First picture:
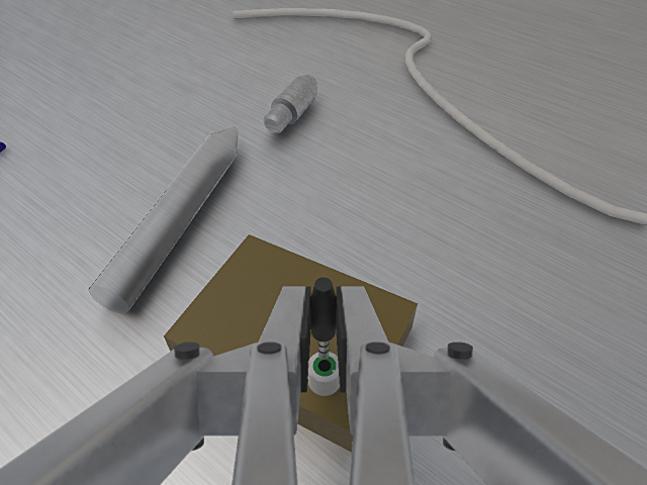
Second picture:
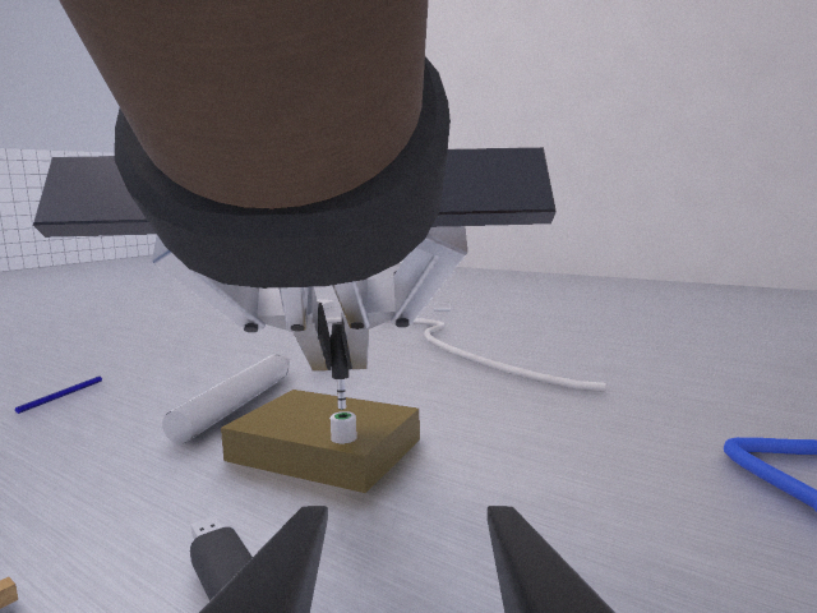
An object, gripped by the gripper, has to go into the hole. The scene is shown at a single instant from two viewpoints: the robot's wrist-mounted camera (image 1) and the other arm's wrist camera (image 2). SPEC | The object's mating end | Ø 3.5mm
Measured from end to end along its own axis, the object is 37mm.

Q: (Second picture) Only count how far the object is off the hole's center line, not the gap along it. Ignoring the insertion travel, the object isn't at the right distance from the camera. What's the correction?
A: Bring it closer to the camera.
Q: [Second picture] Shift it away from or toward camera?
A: Toward
